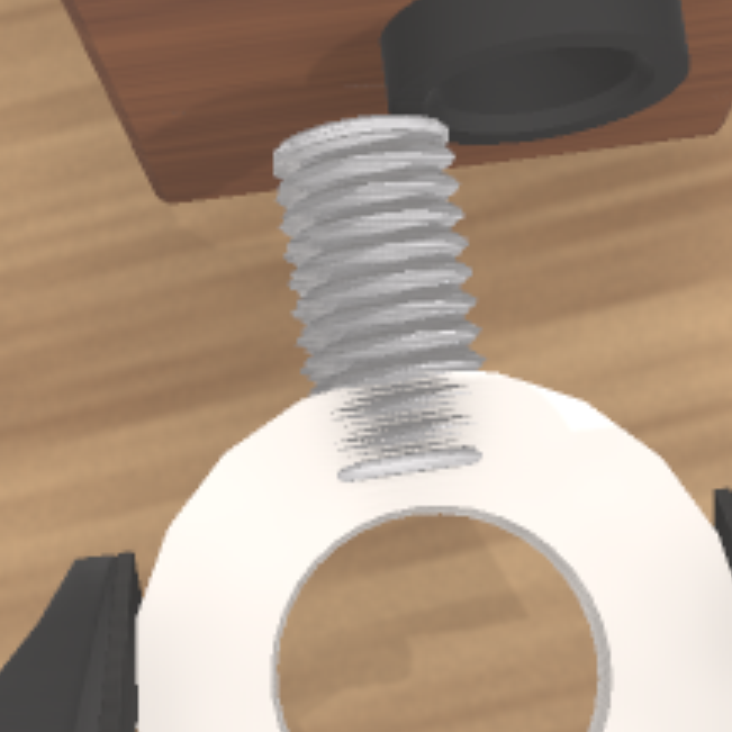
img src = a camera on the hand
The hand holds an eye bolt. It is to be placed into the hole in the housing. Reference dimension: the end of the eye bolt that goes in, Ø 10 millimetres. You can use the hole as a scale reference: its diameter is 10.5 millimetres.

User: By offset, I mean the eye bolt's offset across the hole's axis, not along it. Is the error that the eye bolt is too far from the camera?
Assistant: Yes
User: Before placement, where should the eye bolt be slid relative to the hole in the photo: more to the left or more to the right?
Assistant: It should be slid more to the right.
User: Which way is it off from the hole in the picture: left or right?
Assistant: Left
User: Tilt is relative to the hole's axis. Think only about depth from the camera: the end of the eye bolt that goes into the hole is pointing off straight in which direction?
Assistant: Toward the camera
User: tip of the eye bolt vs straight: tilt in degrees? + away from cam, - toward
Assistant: -3°
